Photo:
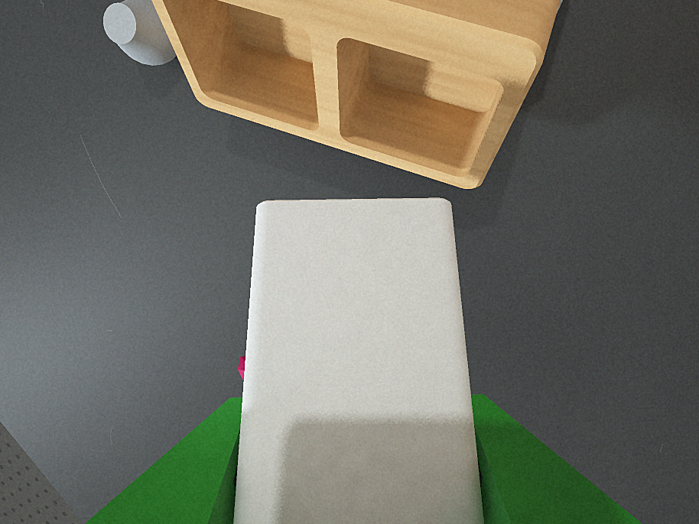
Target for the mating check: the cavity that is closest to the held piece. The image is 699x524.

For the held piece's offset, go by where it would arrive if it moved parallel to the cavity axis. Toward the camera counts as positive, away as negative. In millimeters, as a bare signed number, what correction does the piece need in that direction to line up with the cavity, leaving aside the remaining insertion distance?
-1.2
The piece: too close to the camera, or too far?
Too close
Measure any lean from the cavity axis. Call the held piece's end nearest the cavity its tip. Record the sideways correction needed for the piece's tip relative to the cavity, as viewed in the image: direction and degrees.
Right, 21.0°
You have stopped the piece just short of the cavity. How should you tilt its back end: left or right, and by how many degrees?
Left, 21.0°
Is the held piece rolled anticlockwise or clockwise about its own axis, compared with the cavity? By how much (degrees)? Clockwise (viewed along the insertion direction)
0.7° anticlockwise
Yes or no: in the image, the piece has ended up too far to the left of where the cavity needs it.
Yes
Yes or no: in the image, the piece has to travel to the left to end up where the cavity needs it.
No
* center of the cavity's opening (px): (409, 116)
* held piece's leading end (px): (354, 237)
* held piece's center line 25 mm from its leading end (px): (355, 331)
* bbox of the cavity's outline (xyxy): [336, 34, 508, 179]
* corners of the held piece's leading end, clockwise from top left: (257, 200), (450, 197), (424, 265), (285, 267)
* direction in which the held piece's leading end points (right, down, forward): [-0.01, -0.93, 0.37]
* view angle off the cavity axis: 51.7°
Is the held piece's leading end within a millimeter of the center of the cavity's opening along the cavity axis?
no
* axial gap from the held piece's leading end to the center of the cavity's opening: 43.8 mm
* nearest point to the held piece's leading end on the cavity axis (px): (359, 241)
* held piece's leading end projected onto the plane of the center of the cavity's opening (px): (405, 112)
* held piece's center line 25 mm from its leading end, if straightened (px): (318, 325)
